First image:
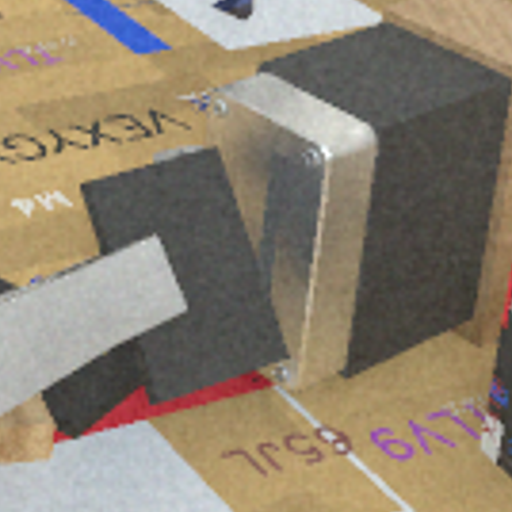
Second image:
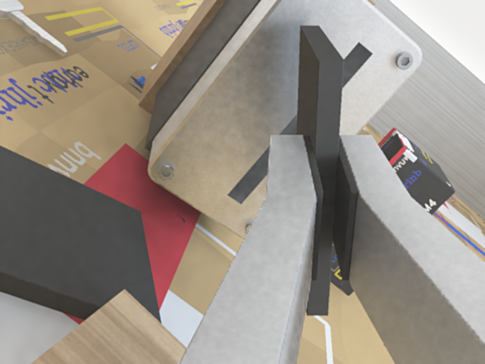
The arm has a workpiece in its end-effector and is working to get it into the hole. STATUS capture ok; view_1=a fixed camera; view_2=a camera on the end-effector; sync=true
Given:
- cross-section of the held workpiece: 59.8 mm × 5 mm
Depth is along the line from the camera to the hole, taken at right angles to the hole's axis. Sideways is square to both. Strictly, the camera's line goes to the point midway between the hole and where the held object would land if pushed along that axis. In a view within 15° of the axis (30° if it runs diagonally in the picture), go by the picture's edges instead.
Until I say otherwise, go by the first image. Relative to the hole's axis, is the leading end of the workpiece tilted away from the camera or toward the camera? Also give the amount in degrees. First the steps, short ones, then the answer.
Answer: Leading end at (248, 251)
20 mm back along its center line: (193, 268)
If it were straight, that would be at (197, 272)
The difference has a component of 3.0 px away from the camera
At about 2.37 px/mm, that's 3.0 / 2.37 = 1.3 mm
Its rear end leans asin(1.3 / 20) = 4° that way, so its leading end points toward the camera
=> Toward, 4°

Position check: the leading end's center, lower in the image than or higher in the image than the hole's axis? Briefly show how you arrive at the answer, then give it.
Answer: Leading end at (248, 251), hole at (267, 249)
Gap along the axis ≈ 8.2 mm
Pushed straight in, it lands at (268, 243)
Its miss has a component of 5.5 px up in the image
Scale that way ≈ 3.72 px/mm
Offset = 5.5 / 3.72 = 1.5 mm
=> Higher

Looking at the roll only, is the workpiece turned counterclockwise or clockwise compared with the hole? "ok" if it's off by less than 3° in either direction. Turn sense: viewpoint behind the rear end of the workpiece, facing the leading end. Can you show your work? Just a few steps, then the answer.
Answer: Across its leading end, its midline runs from (212, 147) to (285, 358)
Matched to the hole, that would run from (260, 156) to (236, 343)
So it's rolled about 38° counterclockwise
=> Counterclockwise

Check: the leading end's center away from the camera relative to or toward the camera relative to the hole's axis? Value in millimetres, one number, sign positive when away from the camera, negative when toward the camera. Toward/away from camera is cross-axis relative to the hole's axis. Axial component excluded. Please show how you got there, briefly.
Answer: The first image: leading end at (248, 251), hole at (267, 249)
The second image: leading end at (305, 132), hole at (296, 127)
Let g be the gap along the axis, d the offset away from the first image's camera, and s the offset downward in the first image
s ≈ -1.5 mm
In the first image it looks 5.1 mm out along the axis: 0.74 g + 0.67 d = 5.1
In the second image it looks 1.8 mm across the axis (right is positive): -0.96 d - 0.3 s = 1.8
Solving: g = 8.2 mm, d = -1.4 mm
=> -1.4

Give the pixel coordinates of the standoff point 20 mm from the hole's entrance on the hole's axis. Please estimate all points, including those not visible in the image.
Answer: (217, 270)

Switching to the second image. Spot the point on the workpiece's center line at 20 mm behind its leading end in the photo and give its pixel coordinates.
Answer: (312, 157)

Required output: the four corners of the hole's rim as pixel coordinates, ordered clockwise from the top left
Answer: (358, 41), (373, 53), (241, 204), (227, 195)

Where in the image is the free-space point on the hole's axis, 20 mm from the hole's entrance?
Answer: (307, 154)

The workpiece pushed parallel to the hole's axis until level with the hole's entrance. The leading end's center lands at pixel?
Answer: (301, 122)
